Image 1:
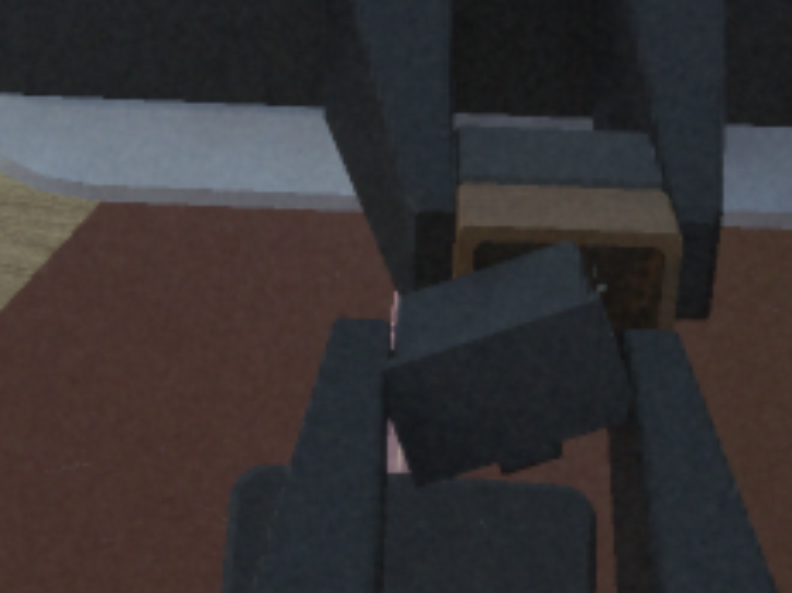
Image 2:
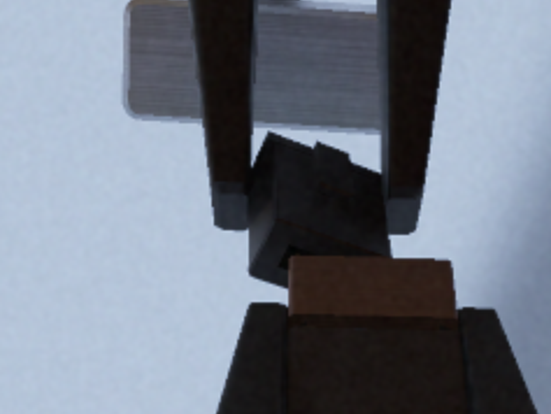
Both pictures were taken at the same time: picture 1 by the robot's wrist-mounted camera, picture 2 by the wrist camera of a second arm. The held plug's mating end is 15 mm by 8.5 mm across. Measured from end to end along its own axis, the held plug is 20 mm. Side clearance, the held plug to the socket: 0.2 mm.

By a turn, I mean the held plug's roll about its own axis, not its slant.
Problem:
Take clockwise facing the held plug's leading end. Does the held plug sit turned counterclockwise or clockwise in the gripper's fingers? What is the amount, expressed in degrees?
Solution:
22° clockwise
